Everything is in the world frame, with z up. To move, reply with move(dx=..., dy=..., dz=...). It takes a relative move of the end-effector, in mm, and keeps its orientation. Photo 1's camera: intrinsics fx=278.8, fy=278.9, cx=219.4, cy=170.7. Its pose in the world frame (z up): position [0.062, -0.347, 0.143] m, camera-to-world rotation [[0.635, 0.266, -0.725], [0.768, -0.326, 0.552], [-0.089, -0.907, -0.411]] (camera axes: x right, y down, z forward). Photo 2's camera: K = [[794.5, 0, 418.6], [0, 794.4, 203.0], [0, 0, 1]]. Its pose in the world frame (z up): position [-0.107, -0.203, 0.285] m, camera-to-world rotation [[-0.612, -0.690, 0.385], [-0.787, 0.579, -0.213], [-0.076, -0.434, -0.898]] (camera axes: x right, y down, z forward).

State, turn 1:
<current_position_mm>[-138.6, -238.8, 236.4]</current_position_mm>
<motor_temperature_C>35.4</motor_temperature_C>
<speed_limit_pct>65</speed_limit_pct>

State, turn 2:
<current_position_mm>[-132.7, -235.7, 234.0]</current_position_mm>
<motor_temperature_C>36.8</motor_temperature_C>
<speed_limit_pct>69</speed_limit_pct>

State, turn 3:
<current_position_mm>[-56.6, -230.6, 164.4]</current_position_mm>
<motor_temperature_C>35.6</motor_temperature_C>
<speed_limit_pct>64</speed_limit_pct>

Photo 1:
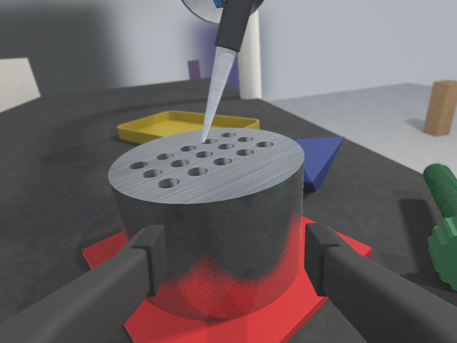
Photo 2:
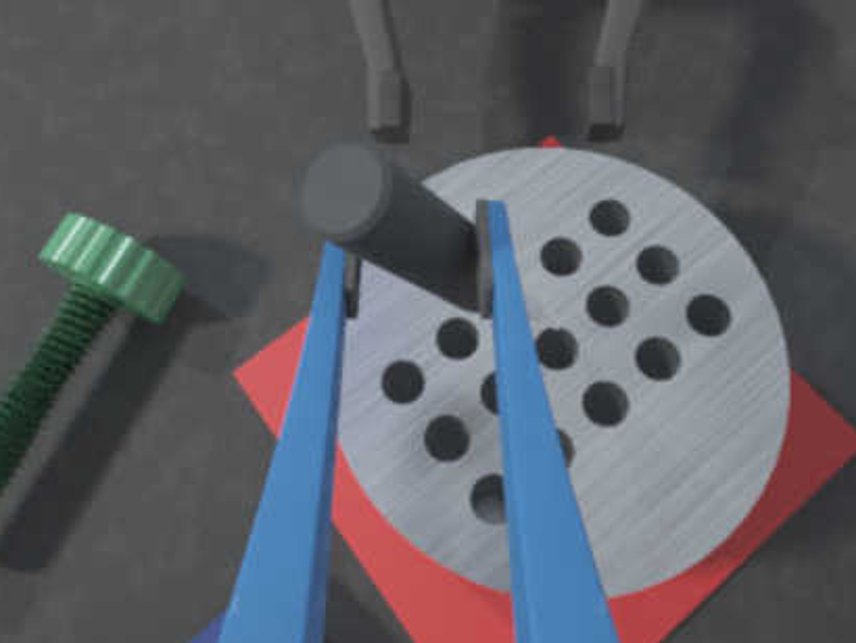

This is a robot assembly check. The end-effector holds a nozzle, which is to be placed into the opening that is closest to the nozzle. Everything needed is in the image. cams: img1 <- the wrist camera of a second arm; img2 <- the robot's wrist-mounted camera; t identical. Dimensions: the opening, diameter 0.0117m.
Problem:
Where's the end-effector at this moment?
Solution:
[-56.6, -230.6, 164.4]
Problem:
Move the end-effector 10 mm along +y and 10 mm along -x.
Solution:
move(dx=-10.0, dy=10.0, dz=0.0)
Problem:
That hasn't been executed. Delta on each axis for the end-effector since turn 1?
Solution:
[82.0, 8.2, -72.0]
